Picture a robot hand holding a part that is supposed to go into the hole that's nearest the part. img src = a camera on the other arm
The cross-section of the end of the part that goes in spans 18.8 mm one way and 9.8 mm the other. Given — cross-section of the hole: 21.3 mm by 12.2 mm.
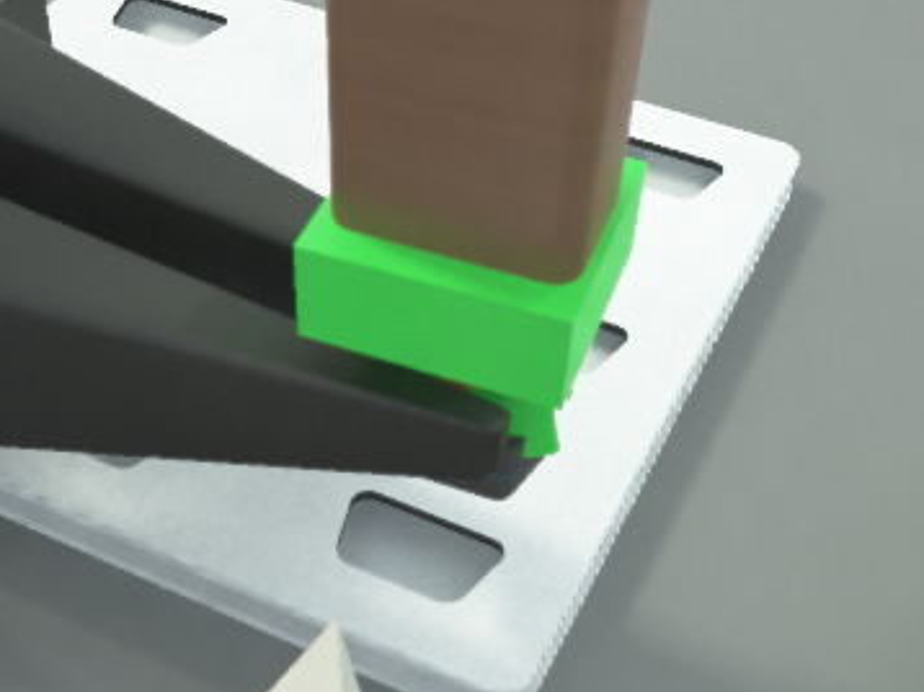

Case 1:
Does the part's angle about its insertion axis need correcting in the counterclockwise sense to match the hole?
No.
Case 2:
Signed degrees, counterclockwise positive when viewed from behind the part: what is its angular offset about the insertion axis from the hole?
+5
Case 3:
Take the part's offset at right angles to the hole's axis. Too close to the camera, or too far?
Too close.
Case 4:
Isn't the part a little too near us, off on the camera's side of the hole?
Yes
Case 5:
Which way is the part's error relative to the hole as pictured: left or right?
Right
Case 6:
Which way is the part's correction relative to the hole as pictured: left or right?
Left
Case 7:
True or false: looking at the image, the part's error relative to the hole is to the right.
True
